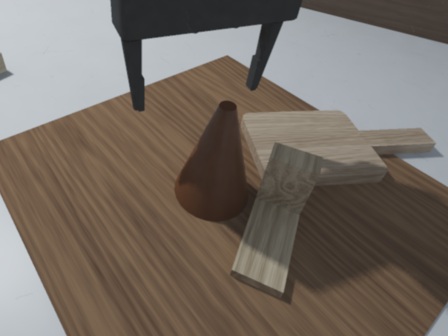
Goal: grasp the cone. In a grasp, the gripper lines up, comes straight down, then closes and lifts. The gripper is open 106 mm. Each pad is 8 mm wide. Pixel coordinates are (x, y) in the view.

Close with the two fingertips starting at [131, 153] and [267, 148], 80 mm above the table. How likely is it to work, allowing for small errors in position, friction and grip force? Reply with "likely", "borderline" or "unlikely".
unlikely
